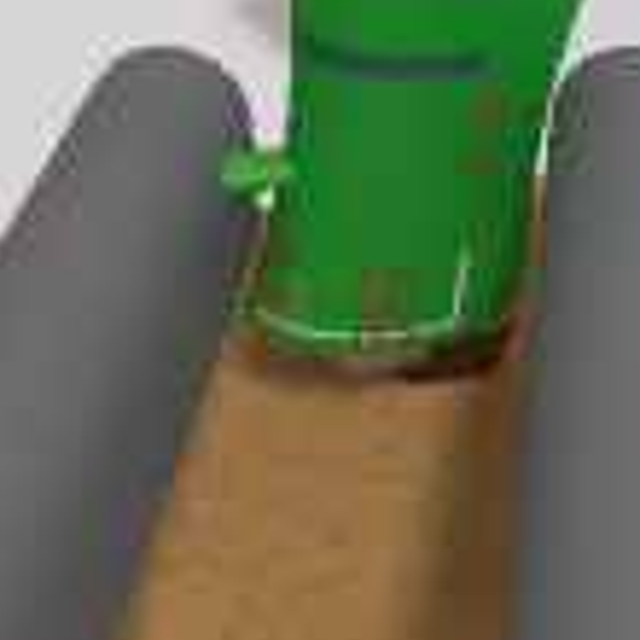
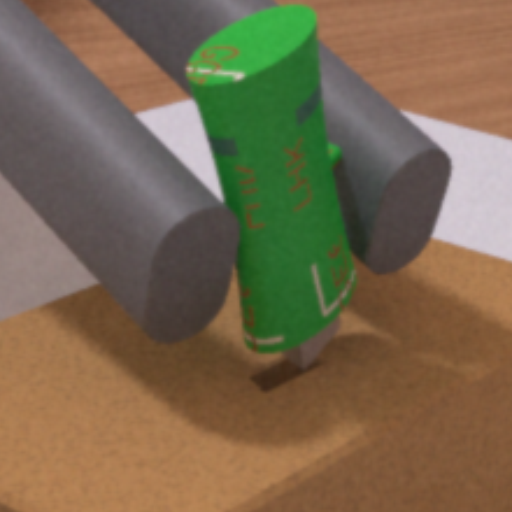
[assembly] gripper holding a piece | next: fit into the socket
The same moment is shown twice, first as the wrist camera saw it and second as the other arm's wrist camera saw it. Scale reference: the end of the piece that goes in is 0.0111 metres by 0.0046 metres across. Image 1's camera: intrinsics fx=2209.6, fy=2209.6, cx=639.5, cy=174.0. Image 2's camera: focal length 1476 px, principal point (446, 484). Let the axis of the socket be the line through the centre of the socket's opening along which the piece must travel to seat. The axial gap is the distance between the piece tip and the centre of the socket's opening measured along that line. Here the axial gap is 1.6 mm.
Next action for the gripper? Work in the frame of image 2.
Tilt the piece's top 8° right and 8° to the far side, pivoting on its bottom. Roll it 12° clockwise, as seen from its top. Move the piece 4 mm left and 4 mm to the near side. Then push it straight in.
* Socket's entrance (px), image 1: (448, 353)
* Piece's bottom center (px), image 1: (379, 348)
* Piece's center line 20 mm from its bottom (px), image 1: (410, 171)
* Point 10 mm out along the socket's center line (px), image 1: (441, 270)
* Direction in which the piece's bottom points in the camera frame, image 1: [-0.20, 0.73, 0.66]
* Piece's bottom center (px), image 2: (308, 346)
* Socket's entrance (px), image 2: (281, 370)
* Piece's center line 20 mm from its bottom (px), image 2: (285, 218)
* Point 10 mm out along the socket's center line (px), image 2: (279, 302)
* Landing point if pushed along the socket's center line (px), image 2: (309, 356)
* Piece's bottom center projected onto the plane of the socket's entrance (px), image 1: (381, 361)

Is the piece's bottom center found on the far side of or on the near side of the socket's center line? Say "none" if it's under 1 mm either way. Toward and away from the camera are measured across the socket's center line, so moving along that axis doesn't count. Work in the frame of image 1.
none
